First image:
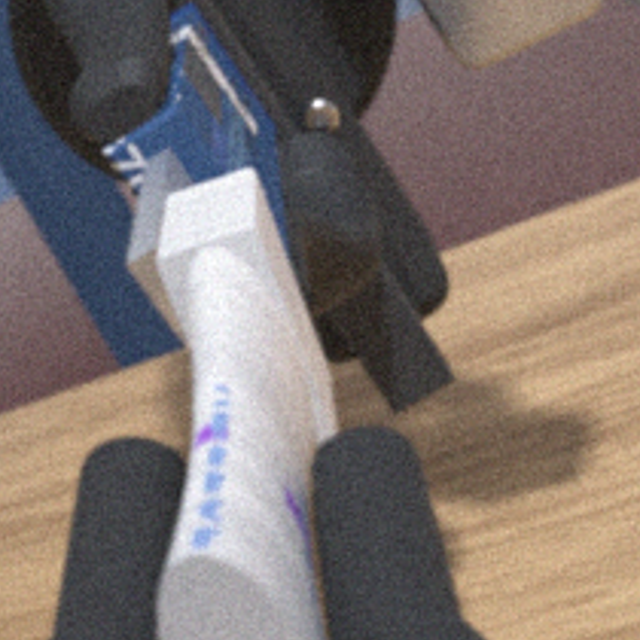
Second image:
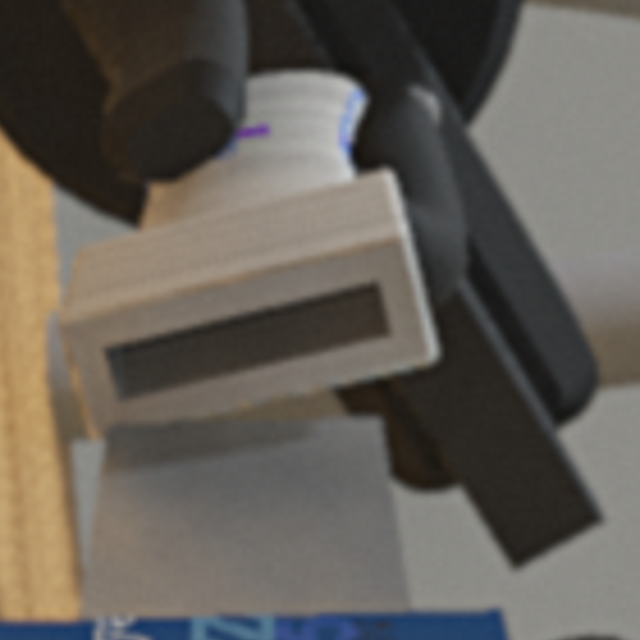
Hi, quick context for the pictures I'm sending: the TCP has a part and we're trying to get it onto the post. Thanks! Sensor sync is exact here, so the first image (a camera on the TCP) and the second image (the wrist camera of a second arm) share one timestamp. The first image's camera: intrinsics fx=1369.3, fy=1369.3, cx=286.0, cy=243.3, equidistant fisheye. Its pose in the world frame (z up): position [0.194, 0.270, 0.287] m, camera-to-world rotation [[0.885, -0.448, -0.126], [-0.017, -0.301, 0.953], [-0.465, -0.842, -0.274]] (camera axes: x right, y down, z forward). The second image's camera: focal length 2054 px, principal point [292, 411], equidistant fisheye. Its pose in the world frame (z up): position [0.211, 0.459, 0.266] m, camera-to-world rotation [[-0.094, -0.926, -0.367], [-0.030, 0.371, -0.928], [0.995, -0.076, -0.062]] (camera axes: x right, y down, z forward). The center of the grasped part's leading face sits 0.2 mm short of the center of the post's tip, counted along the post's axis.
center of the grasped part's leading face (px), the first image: [249, 288]
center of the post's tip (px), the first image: [191, 326]
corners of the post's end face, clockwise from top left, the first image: [126, 264], [155, 247], [254, 385], [226, 401]
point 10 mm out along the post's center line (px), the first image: [188, 385]
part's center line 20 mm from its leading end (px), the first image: [252, 414]
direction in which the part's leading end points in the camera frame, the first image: [-0.03, -0.35, 0.94]
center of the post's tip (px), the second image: [244, 444]
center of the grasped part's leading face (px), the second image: [247, 341]
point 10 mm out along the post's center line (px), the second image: [244, 374]
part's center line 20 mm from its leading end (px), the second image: [247, 229]
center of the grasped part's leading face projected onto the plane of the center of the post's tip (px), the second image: [247, 343]
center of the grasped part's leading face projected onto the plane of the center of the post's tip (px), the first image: [249, 287]
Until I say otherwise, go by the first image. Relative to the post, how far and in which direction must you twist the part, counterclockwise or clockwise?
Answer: Twist it 13° counterclockwise.
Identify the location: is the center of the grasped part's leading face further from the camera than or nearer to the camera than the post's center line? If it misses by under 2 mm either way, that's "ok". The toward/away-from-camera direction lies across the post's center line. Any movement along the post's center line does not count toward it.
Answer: nearer
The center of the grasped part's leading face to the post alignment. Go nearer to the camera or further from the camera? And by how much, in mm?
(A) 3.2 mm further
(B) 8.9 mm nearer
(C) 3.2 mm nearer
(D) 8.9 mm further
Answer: A
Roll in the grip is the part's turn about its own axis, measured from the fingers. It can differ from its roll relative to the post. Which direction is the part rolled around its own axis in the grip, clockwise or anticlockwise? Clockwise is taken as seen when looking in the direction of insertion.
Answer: anticlockwise
